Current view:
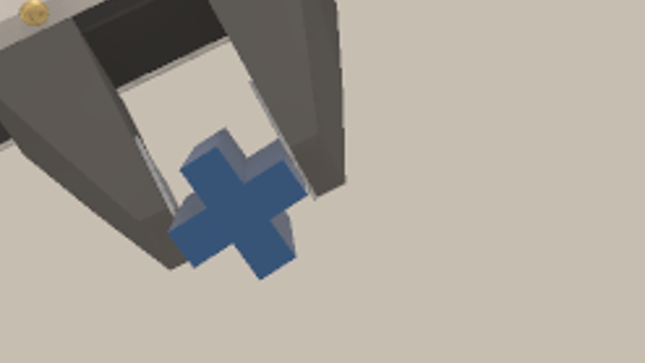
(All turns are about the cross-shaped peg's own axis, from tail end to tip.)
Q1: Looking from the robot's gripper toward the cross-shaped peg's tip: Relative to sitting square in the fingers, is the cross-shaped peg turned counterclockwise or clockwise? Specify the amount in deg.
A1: Clockwise, 6.3°

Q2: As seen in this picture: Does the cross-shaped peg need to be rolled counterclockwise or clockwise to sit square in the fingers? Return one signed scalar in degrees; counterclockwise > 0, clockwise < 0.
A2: -6.3

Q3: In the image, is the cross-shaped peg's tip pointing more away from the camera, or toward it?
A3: Toward
